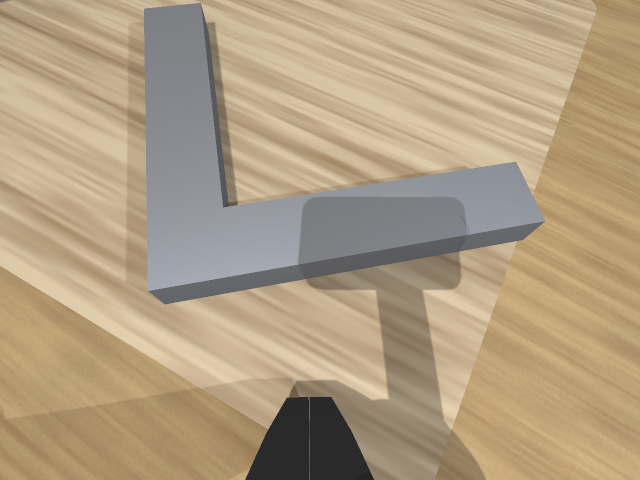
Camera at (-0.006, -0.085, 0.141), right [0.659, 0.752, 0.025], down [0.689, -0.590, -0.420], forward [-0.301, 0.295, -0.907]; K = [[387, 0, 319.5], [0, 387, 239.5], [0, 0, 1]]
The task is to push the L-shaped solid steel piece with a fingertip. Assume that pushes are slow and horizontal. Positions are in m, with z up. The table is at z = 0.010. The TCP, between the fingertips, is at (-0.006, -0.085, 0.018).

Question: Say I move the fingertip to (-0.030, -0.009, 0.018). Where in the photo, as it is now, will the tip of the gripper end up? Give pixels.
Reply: (424, 212)

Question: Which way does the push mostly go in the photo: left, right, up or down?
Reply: up

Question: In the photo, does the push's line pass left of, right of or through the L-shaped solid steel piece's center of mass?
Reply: Right of it

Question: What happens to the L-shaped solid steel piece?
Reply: It slides, and turns counterclockwise by about 15° (seen from above).
